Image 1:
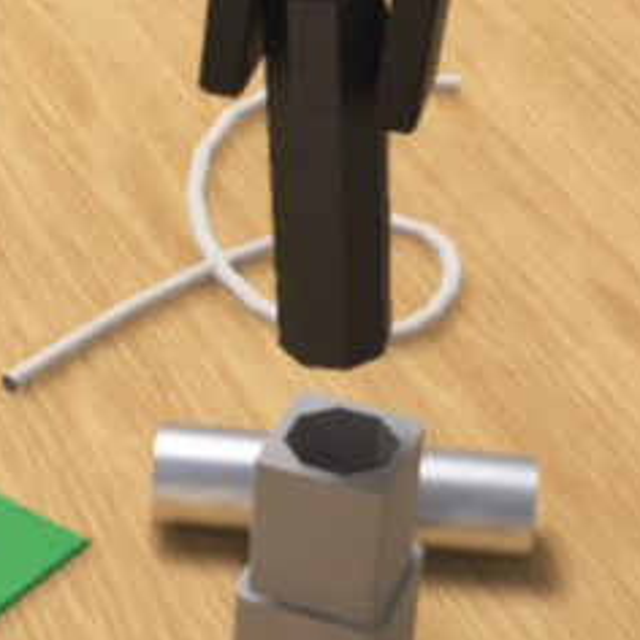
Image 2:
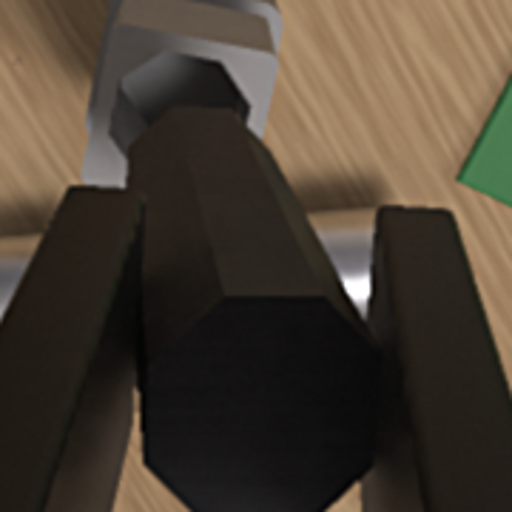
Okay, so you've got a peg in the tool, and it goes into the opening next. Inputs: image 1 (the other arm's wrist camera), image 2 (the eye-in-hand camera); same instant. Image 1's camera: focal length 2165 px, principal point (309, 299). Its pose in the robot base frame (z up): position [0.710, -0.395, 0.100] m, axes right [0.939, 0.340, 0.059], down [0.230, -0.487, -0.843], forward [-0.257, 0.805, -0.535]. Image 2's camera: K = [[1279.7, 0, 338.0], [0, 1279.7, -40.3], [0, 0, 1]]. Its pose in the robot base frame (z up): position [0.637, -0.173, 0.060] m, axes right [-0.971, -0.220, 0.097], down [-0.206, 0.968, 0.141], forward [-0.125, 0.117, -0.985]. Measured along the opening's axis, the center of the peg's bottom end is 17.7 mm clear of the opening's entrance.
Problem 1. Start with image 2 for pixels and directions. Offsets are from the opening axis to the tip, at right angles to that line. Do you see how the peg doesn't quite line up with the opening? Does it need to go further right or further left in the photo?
It needs to go further left.

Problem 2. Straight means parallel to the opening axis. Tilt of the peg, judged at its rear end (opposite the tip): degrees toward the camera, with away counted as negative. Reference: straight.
3.1°

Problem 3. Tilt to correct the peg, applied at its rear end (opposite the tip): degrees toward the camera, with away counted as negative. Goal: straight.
-3.1°

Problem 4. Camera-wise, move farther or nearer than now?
Nearer

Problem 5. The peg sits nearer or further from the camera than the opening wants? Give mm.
Further, 1.9 mm.

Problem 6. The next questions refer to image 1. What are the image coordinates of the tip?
(335, 338)

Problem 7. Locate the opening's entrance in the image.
(341, 440)

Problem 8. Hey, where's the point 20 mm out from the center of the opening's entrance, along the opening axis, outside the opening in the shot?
(350, 335)

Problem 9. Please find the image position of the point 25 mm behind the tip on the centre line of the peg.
(330, 201)

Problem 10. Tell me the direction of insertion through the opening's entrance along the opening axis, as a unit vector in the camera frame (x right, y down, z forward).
[-0.06, 0.84, 0.54]

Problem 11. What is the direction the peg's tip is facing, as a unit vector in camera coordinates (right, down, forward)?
[0.03, 0.82, 0.57]

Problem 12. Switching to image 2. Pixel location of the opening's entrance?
(179, 119)

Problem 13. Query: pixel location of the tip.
(198, 177)

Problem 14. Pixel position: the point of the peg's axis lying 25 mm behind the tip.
(217, 244)

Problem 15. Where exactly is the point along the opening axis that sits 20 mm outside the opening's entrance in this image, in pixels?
(175, 166)

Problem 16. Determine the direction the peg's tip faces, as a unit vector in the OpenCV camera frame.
[-0.18, -0.09, 0.98]

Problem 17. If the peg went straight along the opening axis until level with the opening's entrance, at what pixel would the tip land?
(199, 135)

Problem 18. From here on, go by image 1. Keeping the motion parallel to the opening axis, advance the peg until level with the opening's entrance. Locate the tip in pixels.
(327, 431)
